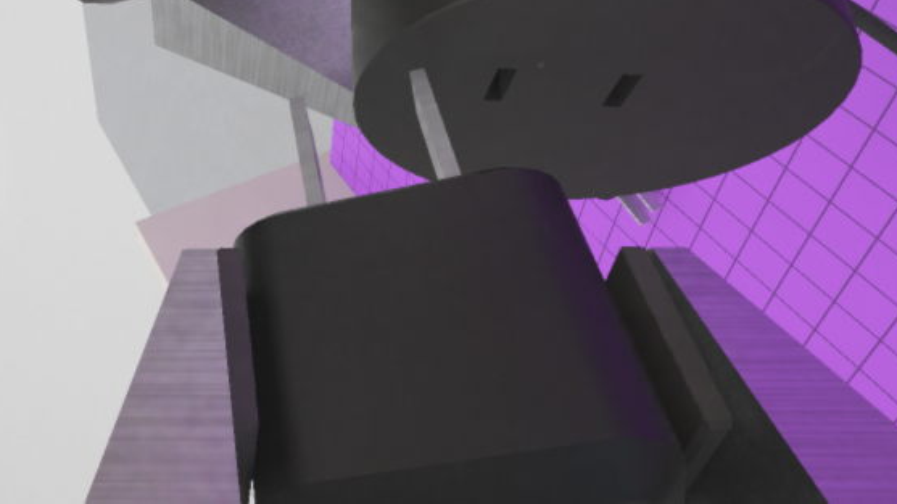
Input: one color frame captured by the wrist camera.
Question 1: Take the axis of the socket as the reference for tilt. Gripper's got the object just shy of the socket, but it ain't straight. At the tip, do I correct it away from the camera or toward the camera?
Toward
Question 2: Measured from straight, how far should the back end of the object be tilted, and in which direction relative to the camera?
17°, away from the camera
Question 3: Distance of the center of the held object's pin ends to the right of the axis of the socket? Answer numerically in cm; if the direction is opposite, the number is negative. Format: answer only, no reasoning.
-2.1
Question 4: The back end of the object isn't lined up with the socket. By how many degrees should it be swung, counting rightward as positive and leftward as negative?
-11°
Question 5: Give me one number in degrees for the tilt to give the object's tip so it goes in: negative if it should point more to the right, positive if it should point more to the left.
-11°
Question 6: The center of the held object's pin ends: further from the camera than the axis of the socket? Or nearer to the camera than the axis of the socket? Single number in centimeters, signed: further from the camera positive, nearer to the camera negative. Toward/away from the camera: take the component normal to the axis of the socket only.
-0.8
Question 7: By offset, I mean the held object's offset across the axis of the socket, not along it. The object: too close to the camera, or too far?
Too close
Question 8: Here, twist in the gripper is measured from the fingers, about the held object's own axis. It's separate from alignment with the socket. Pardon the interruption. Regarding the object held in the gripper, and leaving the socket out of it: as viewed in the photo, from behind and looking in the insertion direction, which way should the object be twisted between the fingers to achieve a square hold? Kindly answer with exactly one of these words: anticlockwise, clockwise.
clockwise
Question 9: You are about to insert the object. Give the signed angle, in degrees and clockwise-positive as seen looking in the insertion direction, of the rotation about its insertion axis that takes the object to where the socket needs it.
+15°
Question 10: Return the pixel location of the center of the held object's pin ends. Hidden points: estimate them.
[359, 103]
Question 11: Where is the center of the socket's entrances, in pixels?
[560, 88]
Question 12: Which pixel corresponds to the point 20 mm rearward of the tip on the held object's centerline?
[397, 248]
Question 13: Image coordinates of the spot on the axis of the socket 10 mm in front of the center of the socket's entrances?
[572, 170]
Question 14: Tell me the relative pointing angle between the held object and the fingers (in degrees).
0
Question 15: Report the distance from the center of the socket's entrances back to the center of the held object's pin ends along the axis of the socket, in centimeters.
0.5
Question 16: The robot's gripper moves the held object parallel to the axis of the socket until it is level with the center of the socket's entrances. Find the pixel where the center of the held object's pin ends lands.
[358, 66]
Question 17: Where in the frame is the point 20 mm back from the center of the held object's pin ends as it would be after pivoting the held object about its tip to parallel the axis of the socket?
[363, 282]
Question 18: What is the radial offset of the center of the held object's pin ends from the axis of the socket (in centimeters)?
2.2
